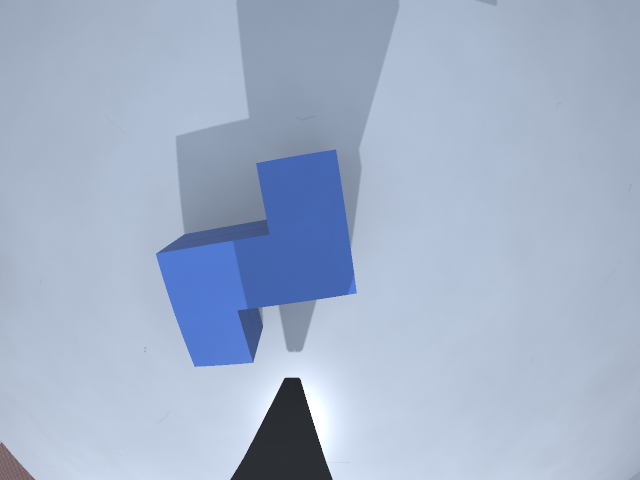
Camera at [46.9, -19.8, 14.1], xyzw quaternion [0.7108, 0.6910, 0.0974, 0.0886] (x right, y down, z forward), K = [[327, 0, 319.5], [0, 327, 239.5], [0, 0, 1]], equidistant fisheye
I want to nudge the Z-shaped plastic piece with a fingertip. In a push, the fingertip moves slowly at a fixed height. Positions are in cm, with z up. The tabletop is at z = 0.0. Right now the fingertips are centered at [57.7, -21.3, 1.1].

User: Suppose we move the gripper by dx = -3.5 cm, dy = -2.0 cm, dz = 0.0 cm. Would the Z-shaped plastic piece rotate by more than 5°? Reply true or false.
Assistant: true

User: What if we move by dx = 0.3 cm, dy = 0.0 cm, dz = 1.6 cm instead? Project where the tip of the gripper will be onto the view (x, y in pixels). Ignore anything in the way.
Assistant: [291, 406]

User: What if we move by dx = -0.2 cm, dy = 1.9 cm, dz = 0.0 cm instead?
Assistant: [329, 376]
